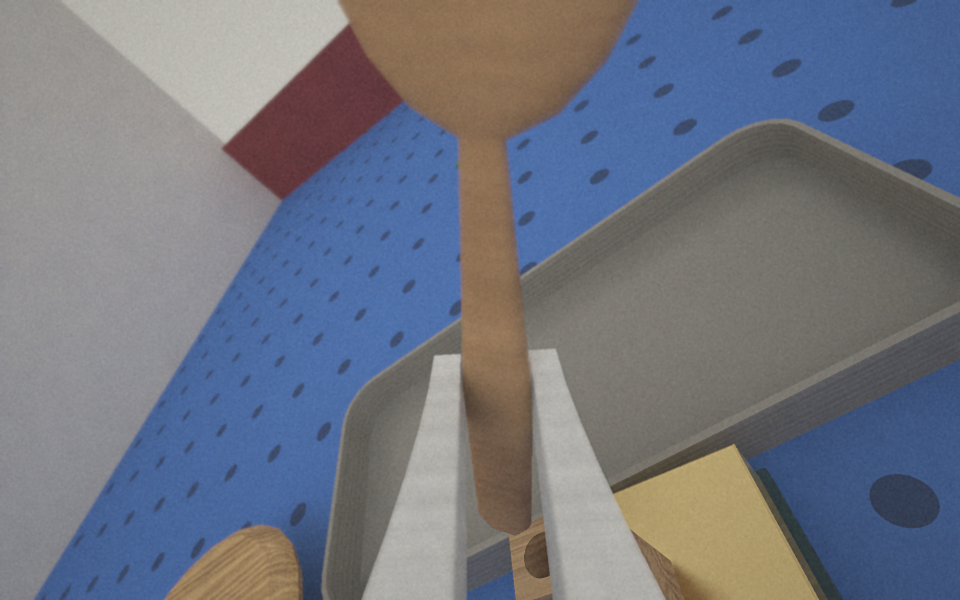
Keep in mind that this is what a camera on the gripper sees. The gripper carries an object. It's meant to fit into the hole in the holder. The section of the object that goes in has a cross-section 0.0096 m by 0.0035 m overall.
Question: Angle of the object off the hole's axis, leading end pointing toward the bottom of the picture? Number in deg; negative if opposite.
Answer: 22
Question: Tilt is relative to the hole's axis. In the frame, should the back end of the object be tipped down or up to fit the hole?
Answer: down
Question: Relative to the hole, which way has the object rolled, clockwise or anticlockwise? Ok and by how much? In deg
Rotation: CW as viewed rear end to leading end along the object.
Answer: 24° clockwise
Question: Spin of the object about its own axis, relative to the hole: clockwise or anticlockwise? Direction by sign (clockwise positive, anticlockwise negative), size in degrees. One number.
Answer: 24
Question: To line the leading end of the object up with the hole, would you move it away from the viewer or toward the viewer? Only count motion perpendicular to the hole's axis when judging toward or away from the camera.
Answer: Toward
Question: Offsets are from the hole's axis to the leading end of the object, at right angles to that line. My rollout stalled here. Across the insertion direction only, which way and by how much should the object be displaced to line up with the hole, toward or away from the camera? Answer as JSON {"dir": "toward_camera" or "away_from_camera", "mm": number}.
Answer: {"dir": "toward_camera", "mm": 2.2}
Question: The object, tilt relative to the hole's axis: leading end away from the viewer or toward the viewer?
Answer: Away
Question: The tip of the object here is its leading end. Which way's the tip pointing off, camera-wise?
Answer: Away from the camera.
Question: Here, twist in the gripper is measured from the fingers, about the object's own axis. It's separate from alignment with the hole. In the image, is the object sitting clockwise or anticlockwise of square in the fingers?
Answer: clockwise
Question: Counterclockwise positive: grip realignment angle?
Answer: +22°
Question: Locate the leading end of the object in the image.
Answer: (505, 526)
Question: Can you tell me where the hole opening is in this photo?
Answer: (555, 549)
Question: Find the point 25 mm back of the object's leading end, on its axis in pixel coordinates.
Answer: (500, 442)
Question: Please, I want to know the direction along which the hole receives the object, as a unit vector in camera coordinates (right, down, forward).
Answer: [0.60, 0.59, 0.53]
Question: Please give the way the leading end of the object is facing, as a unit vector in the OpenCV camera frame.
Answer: [0.06, 0.78, 0.63]
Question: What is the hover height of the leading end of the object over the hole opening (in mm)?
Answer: 13.1
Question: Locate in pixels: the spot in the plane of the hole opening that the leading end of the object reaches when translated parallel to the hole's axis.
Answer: (544, 549)
